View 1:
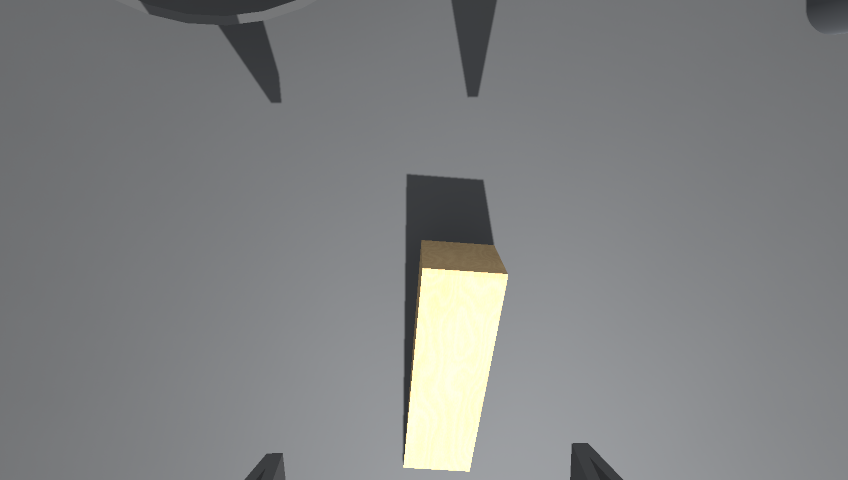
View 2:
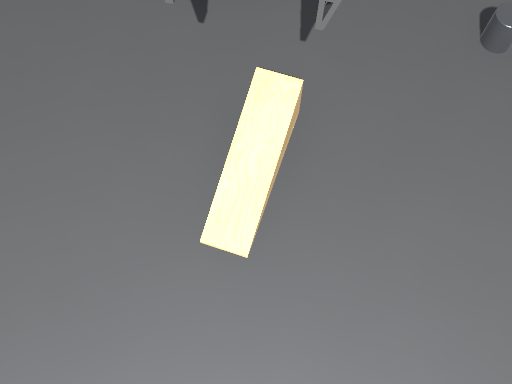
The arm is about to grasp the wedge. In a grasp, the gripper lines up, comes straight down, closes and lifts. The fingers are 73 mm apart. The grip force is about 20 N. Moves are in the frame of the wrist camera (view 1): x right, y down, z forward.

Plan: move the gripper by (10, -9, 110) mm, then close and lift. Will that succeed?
Yes

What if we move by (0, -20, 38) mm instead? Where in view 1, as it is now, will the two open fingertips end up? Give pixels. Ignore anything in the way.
(313, 361) and (540, 354)
